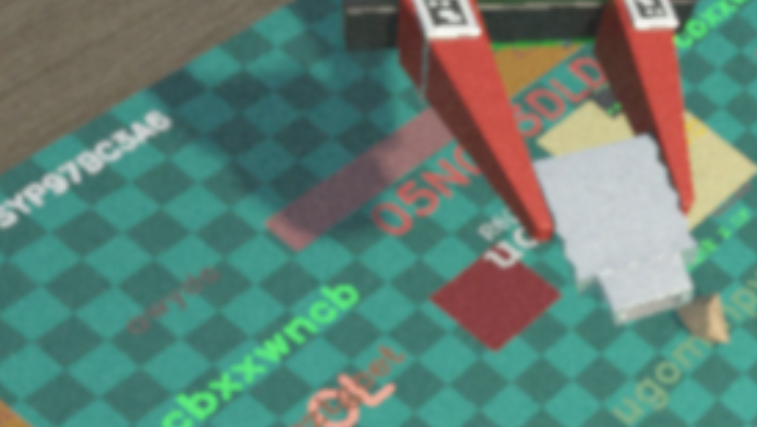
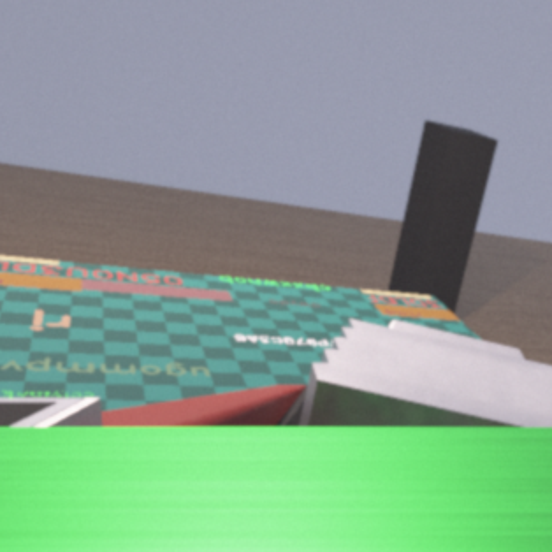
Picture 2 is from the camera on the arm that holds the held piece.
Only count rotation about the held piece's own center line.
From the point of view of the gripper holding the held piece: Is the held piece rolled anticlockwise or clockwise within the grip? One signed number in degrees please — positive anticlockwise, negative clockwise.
-13.5

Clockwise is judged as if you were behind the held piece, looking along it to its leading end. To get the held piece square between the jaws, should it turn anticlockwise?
yes

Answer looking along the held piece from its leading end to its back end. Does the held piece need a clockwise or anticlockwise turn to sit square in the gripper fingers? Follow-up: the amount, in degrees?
13.5° clockwise
